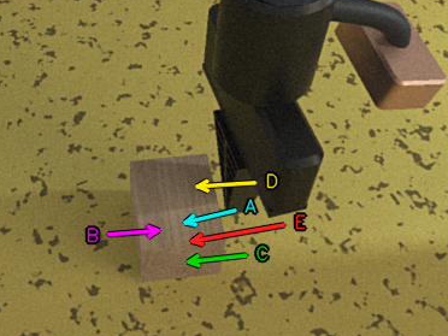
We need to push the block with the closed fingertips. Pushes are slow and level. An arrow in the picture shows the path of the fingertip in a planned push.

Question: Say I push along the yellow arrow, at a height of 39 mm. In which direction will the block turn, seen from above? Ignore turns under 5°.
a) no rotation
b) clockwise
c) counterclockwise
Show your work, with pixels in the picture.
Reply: The push goes from [254, 182] to [197, 186].
In the picture, it goes mostly left.
The center of mass is at [174, 217]. Projected to the push's height, it's at [175, 205].
The push's line passes above the center of mass.
Pushing left, above the center of mass, turns it counterclockwise.
Answer: c
